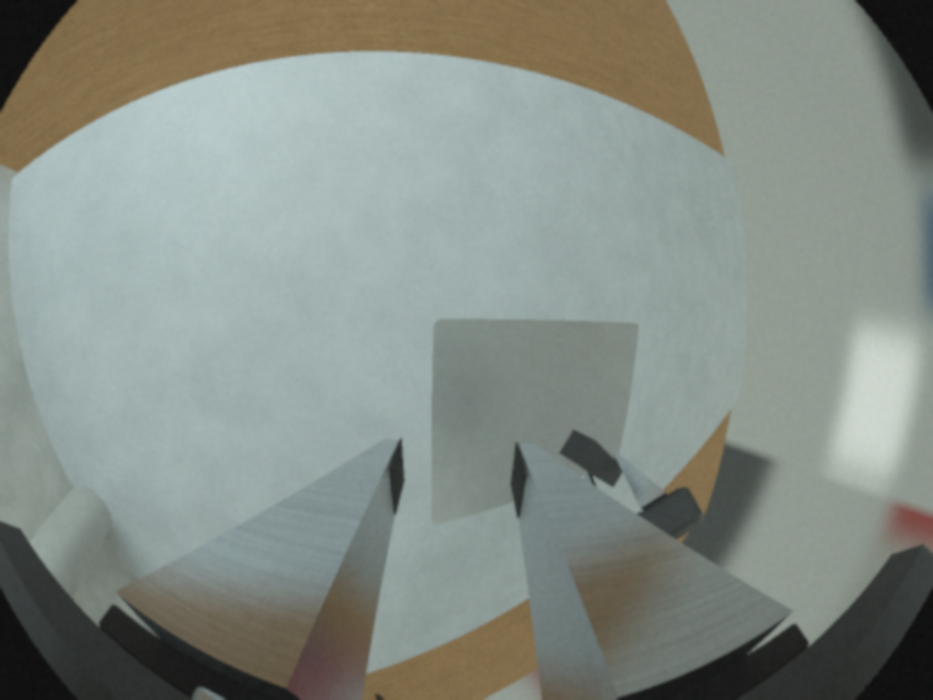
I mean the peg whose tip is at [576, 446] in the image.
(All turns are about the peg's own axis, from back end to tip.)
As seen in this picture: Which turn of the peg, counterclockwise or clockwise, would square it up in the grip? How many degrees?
31 deg clockwise
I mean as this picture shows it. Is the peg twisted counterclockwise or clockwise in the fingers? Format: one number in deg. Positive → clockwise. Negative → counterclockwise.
-31
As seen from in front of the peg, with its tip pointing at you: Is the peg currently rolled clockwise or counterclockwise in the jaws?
counterclockwise
